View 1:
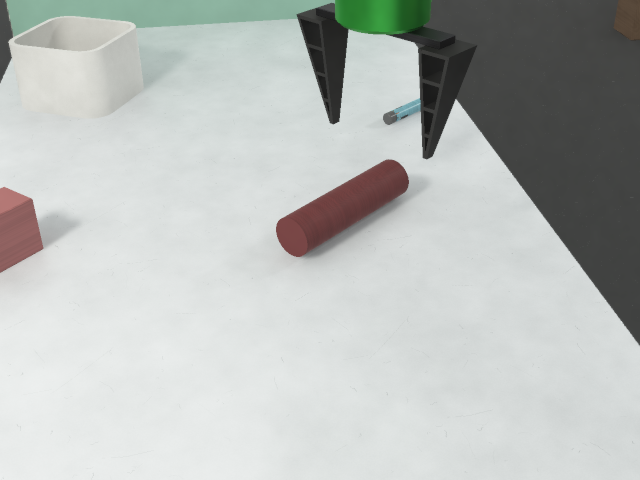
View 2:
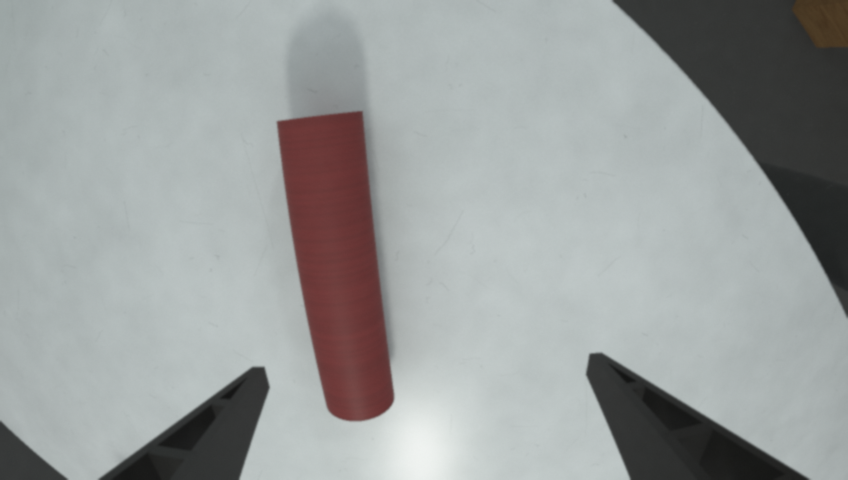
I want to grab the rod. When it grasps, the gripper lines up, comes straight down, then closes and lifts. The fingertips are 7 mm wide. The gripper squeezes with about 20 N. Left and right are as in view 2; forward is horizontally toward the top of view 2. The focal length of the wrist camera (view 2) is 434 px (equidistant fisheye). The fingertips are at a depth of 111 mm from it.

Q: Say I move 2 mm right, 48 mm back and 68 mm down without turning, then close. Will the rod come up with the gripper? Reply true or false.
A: false
